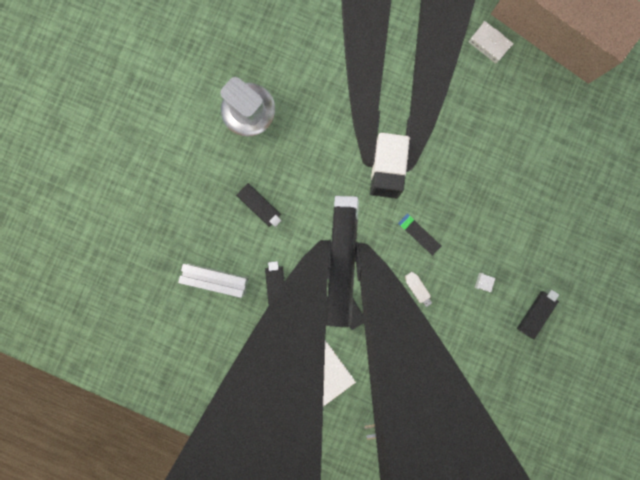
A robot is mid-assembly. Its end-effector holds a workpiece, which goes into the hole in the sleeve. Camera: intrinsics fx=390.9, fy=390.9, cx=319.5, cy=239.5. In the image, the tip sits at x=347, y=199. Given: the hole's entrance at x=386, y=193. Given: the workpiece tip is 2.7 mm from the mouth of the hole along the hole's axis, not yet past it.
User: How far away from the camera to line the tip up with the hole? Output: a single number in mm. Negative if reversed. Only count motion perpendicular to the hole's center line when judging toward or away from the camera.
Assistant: -5.4
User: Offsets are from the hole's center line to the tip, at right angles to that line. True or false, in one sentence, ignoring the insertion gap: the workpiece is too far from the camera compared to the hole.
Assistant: True, it is too far from the camera.
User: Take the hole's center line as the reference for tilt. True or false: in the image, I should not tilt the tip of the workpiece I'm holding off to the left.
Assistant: True
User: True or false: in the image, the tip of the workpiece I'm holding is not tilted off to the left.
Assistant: False
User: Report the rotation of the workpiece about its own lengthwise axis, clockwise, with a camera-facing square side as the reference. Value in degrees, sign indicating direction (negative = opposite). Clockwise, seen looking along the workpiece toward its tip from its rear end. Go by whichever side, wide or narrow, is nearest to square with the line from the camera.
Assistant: -6
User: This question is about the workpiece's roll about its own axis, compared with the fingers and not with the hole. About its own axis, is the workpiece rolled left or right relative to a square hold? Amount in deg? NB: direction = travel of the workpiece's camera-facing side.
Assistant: left, 10°
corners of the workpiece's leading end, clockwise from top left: x=335, y=196, x=356, y=196, x=358, y=201, x=338, y=201
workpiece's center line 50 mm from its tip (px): x=339, y=314
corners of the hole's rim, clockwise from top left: x=376, y=188, x=400, y=191, x=395, y=198, x=372, y=195
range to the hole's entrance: 16.9 cm
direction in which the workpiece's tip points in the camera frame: [0.08, -0.99, 0.13]
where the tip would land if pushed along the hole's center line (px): x=348, y=193
